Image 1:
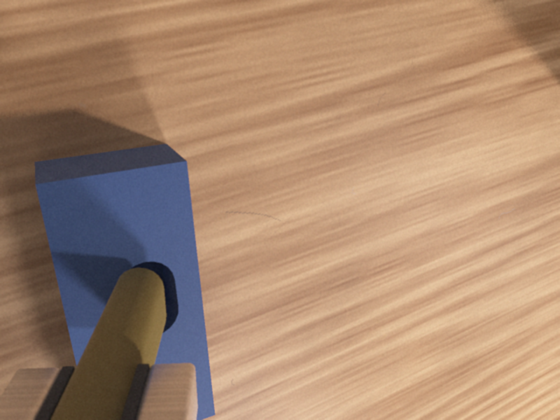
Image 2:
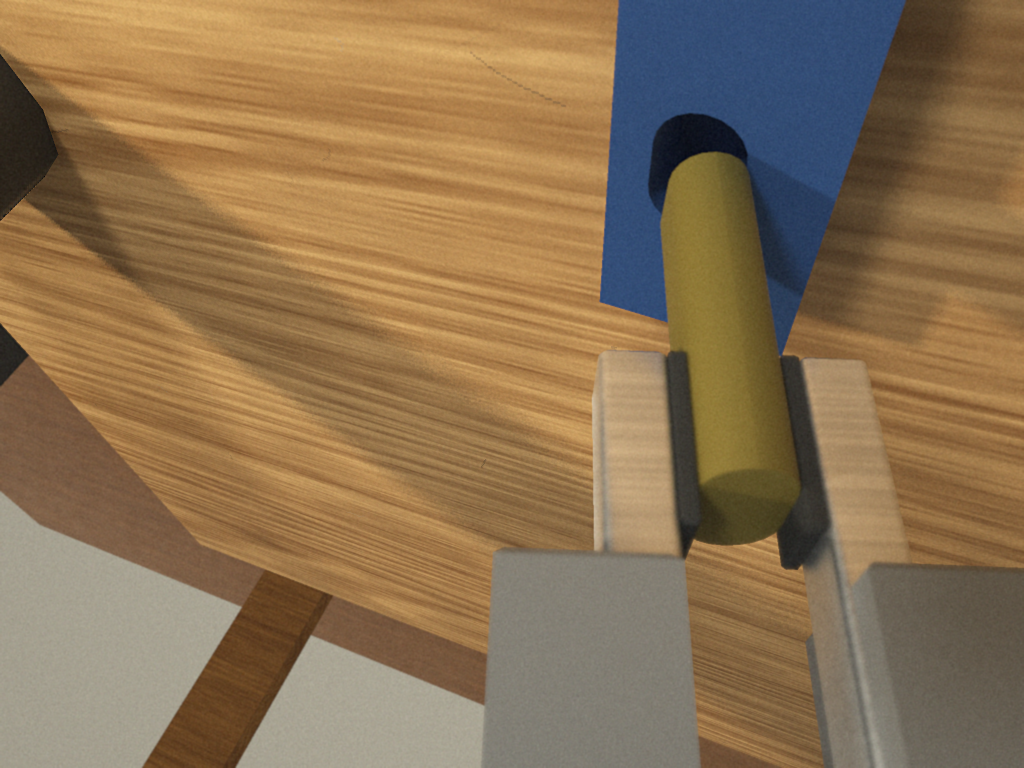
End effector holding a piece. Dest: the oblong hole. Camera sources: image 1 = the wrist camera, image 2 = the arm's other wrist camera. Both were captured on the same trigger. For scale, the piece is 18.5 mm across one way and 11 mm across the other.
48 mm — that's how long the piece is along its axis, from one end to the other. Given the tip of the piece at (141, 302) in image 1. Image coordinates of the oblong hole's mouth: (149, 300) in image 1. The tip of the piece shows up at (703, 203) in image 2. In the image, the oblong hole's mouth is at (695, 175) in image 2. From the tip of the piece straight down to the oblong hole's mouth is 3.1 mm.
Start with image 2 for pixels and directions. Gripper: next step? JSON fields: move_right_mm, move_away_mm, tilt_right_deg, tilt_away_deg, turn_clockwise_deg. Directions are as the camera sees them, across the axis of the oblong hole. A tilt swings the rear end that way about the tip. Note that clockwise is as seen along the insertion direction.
{"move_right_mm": -2.6, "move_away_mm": -1.4, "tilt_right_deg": -21, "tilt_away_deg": 4, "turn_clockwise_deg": -3}
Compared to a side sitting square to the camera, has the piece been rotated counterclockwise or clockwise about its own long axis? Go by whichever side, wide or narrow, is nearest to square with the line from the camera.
Clockwise
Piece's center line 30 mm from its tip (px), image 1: (110, 388)
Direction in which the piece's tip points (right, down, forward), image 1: [-0.06, -0.36, 0.93]
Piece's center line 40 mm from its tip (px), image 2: (732, 444)
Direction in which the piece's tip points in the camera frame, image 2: [0.04, -0.82, 0.57]
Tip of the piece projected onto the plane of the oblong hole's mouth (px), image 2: (709, 189)
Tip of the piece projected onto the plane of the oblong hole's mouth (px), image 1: (139, 296)
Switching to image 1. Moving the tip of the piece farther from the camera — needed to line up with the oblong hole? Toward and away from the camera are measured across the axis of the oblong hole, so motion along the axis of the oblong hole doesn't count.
Yes
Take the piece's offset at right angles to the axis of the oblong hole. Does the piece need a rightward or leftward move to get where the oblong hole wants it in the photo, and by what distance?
Rightward, 2 mm
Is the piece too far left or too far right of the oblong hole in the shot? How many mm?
Left, 2 mm
